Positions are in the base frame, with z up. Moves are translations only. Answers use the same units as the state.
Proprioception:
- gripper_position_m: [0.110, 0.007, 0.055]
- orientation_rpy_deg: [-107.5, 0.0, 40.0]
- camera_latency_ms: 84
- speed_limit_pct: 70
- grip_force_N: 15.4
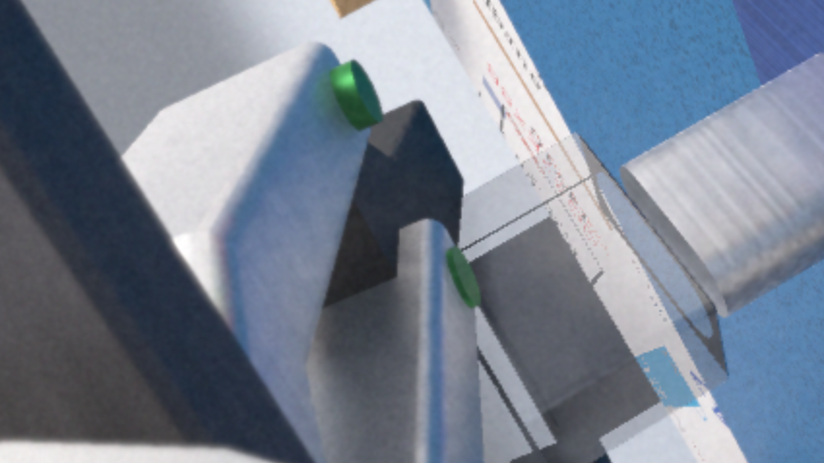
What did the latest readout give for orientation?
[-107.5, 0.0, 40.0]

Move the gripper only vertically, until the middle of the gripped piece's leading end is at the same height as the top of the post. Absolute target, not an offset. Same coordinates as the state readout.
[0.110, 0.007, 0.053]
